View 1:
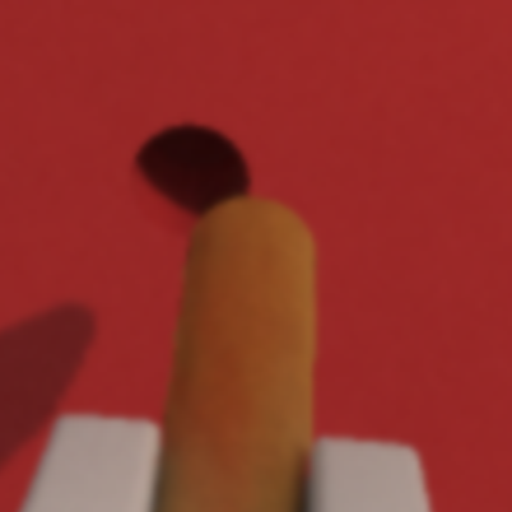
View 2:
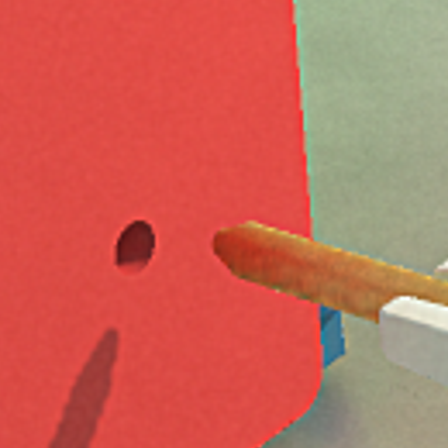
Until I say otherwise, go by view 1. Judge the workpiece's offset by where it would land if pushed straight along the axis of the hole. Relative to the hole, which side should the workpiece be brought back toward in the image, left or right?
Left
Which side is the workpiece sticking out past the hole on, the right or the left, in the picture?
right
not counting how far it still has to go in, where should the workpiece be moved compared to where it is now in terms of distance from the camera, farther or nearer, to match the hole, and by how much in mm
farther, 2.3 mm
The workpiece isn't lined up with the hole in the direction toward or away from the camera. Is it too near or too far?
Too near
